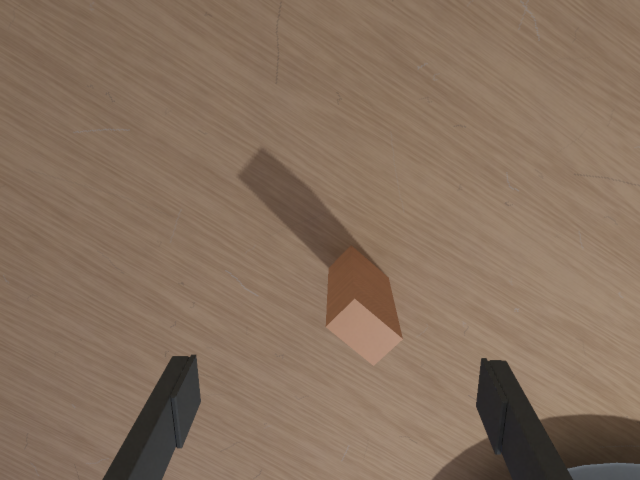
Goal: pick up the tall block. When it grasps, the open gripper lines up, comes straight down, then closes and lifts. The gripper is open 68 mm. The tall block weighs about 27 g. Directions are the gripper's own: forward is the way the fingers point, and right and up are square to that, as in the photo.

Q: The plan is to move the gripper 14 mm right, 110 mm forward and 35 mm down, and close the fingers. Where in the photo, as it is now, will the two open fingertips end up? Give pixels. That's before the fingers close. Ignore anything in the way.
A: (295, 306) and (441, 307)

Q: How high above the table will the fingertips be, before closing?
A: 33 mm

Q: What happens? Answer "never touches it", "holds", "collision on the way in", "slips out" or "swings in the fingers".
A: holds

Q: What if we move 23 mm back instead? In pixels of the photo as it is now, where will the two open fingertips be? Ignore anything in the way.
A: (169, 443) and (507, 450)

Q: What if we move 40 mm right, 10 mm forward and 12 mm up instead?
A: (360, 316) and (634, 319)
